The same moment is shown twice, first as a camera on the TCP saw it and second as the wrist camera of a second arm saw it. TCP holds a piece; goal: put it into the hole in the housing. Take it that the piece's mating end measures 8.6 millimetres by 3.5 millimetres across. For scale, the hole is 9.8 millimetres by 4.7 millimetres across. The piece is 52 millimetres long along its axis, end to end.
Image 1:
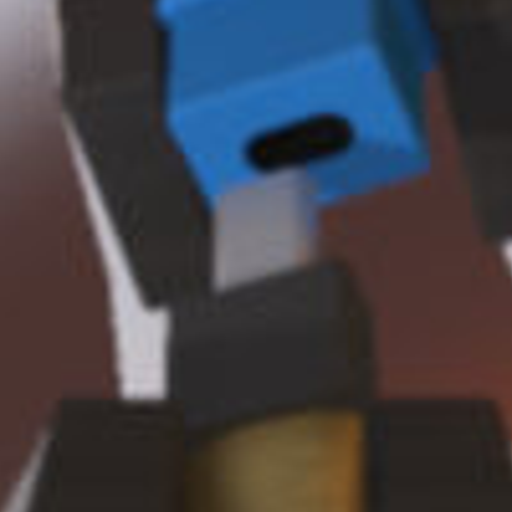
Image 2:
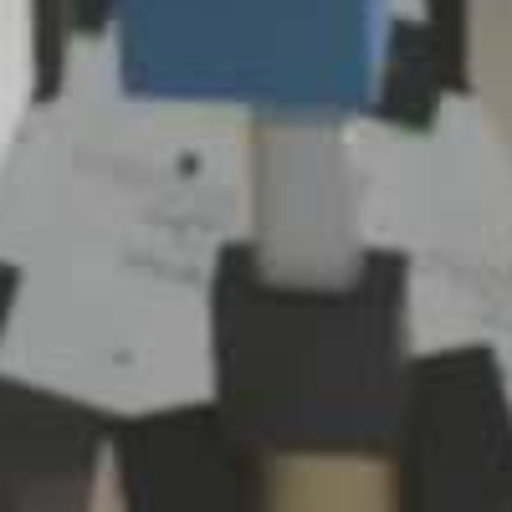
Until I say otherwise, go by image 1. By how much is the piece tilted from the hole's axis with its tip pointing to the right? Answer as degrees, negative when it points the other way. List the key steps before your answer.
Tip at [266, 192]
30 mm back along its center line: [273, 455]
If it were straight, that would be at [264, 437]
The difference has a component of 9.0 px to the right
At about 13.67 px/mm, that's 9.0 / 13.67 = 0.7 mm
Its tail end leans asin(0.7 / 30) = 1° that way, so its tip points to the left
Answer: -1

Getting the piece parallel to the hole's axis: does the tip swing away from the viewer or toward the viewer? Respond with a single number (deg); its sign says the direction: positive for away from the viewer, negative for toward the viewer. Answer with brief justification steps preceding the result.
If it were straight, the piece would be seen about 37° from end-on
It's seen about 40° from end-on
Its tail end leans 40 - 37 = 3° away from the viewer, so its tip points toward the viewer
Answer: 3

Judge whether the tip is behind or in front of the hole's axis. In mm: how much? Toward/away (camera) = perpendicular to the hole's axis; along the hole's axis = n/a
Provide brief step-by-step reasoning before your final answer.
Image 1: tip at [266, 192], hole at [299, 143]
Image 2: tip at [302, 113], hole at [259, 51]
Let g be the gap along the axis, d the offset away from image 1's camera, and s the offset to the right in image 1
s ≈ -2.8 mm
In image 1 it looks 4.0 mm out along the axis: 0.58 g + 0.81 d + 0.01 s = 4.0
In image 2 it looks 4.8 mm out along the axis: 0.8 g + 0.58 d + 0.11 s = 4.8
Solving: g = 5.8 mm, d = 0.8 mm
Answer: 0.8 mm behind

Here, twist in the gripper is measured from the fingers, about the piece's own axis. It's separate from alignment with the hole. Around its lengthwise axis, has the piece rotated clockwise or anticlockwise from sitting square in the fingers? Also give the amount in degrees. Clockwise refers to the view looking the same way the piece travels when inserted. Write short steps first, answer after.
Across its tip, its midline runs from [220, 206] to [312, 178]
Square in the fingers, that would run from [216, 193] to [315, 192]
So it's rolled about 21° anticlockwise
Answer: 21 degrees anticlockwise

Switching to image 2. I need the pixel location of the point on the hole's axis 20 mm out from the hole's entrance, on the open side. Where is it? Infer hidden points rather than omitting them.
[272, 261]

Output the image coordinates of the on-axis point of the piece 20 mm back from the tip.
[311, 329]

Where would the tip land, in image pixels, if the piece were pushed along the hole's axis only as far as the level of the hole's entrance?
[298, 52]

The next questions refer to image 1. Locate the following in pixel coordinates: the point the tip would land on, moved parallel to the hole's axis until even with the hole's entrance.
[266, 152]
